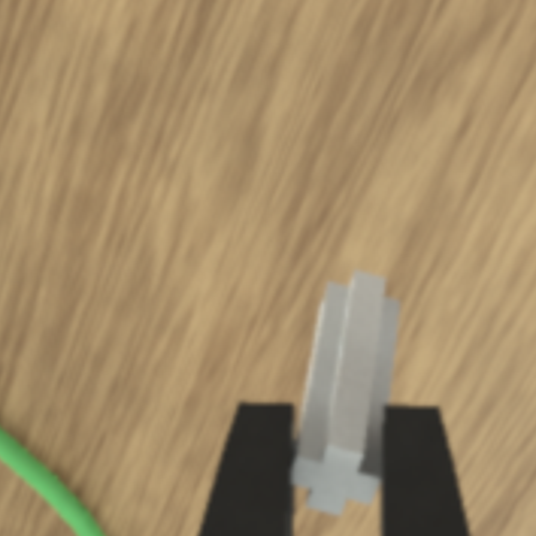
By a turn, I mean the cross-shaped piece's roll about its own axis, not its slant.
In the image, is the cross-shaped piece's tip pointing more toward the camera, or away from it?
away

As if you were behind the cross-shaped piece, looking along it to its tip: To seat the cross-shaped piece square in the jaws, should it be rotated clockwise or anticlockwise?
anticlockwise

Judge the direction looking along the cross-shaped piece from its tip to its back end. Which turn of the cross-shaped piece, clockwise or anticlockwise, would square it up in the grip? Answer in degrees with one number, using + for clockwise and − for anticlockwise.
+14.7
